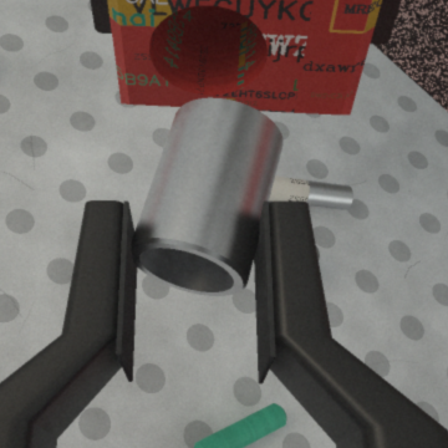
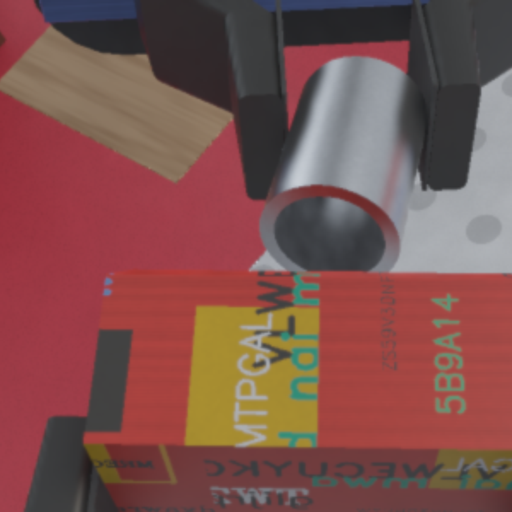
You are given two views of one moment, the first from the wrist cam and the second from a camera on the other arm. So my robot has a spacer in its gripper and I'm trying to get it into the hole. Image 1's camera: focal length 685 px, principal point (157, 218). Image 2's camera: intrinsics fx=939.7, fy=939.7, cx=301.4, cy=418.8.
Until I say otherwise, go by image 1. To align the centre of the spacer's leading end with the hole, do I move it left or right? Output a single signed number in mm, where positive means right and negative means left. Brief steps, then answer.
Leading end at (227, 133), hole at (207, 53)
Gap along the axis ≈ 16.6 mm
Pushed straight in, it lands at (232, 65)
Its miss has a component of 25.8 px right
Scale that way ≈ 5.48 px/mm
Offset = 25.8 / 5.48 = 4.7 mm
Answer: -4.7
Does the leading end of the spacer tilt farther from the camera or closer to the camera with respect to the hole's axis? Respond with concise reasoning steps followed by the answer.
If it were straight, the spacer would be seen about 49° from end-on
It's seen about 57° from end-on
Its rear end leans 57 - 49 = 8° farther from the camera, so its leading end points closer to the camera
Answer: Closer
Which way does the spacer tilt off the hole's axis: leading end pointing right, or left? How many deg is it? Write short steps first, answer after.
Leading end at (227, 133)
20 mm back along its center line: (196, 235)
If it were straight, that would be at (220, 232)
The difference has a component of 23.3 px left
At about 6.39 px/mm, that's 23.3 / 6.39 = 3.6 mm
Its rear end leans asin(3.6 / 20) = 10° that way, so its leading end points right
Answer: Right, 10 degrees
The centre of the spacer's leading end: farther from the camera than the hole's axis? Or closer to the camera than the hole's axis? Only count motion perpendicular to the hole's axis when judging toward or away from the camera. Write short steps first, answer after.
Image 1: leading end at (227, 133), hole at (207, 53)
Image 2: leading end at (329, 239), hole at (365, 336)
Let g be the gap along the axis, d the offset away from image 1's camera, and s the offset to the right in image 1
s ≈ 4.7 mm
In image 1 it looks 13.0 mm out along the axis: 0.68 g + 0.73 d - 0.02 s = 13.0
In image 2 it looks 13.0 mm out along the axis: 0.86 g - 0.52 d + 0.01 s = 13.0
Solving: g = 16.6 mm, d = 2.5 mm
Answer: Farther
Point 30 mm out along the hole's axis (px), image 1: (194, 186)
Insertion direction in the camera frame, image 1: [0.11, -0.83, 0.55]
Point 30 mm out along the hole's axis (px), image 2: (364, 147)
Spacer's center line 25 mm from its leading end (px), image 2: (362, 116)
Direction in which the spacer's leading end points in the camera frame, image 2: [-0.21, 0.82, -0.53]
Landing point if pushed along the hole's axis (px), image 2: (327, 346)
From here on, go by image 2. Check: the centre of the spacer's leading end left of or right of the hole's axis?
Left
